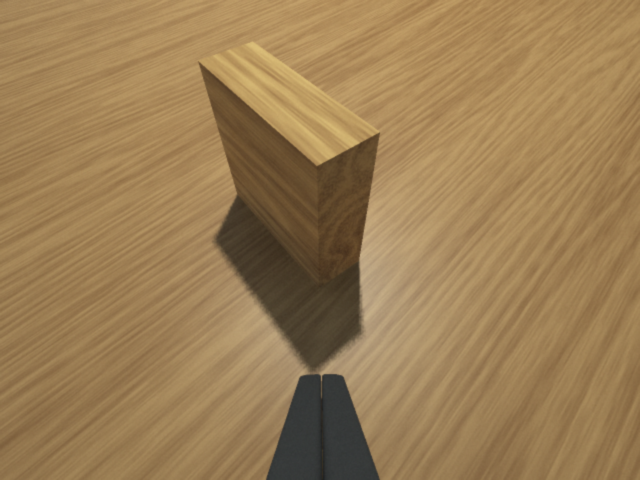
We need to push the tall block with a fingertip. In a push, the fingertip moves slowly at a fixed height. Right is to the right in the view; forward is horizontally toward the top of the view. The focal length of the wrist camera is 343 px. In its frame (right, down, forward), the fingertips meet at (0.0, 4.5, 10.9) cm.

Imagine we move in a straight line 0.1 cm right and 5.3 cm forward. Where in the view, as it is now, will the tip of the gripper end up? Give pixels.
(323, 243)

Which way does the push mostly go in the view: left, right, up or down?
up

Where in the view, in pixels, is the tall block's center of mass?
(287, 172)

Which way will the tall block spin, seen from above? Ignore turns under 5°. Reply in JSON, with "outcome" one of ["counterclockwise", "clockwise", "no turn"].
{"outcome": "counterclockwise"}
